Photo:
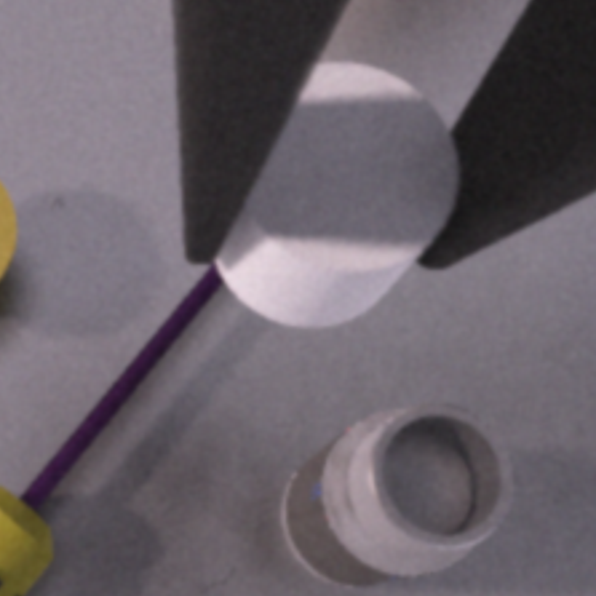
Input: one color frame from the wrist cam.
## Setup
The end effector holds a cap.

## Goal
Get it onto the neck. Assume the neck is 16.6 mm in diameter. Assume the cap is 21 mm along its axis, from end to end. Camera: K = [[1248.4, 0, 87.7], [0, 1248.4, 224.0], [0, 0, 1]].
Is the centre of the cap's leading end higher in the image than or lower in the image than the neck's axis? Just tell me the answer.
higher
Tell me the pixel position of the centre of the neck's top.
[441, 474]
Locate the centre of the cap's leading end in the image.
[305, 235]
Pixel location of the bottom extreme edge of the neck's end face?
[448, 549]
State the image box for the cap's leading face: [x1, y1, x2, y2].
[210, 147, 400, 327]
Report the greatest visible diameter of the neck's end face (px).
152 px
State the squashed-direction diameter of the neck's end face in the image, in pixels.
138 px
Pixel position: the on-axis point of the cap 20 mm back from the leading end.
[344, 167]
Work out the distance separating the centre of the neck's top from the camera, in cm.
15.1 cm
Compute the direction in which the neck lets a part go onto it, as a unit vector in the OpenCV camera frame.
[-0.01, 0.32, 0.95]
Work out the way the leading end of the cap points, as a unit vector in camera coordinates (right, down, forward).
[-0.01, 0.32, 0.95]
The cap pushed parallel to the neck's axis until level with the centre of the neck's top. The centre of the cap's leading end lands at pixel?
[279, 280]
